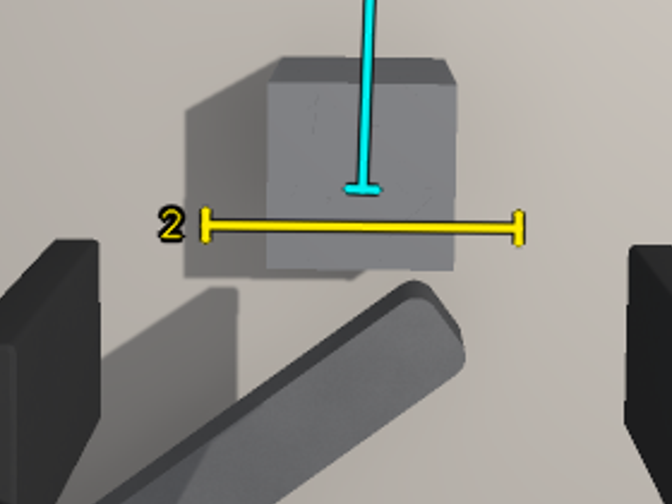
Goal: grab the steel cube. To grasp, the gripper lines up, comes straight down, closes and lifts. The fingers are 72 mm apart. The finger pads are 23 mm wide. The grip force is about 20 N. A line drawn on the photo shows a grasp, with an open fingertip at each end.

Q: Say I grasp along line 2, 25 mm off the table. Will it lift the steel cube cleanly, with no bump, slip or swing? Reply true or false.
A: true
